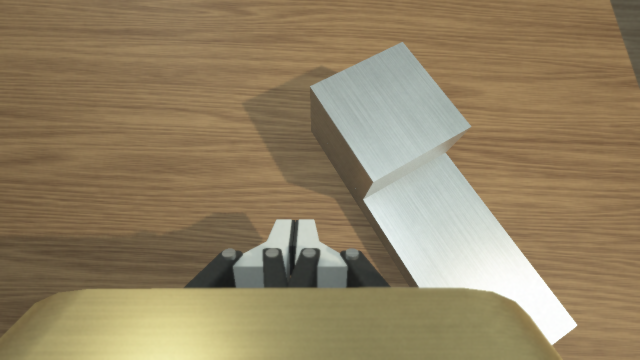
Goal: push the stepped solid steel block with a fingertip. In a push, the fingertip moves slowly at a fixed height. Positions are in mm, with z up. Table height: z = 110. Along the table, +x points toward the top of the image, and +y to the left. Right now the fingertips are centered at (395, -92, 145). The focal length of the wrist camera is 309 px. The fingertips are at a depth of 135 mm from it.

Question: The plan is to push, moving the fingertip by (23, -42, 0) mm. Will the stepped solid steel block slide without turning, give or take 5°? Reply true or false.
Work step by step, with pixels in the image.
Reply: The push goes from (295, 234) to (387, 185).
In the image, it goes mostly right.
The center of mass is at (408, 178). Projected to the push's height, it's at (419, 166).
The push's line passes through the center of mass.
Pushing right, through the center of mass, slides it with almost no turn.
Answer: true
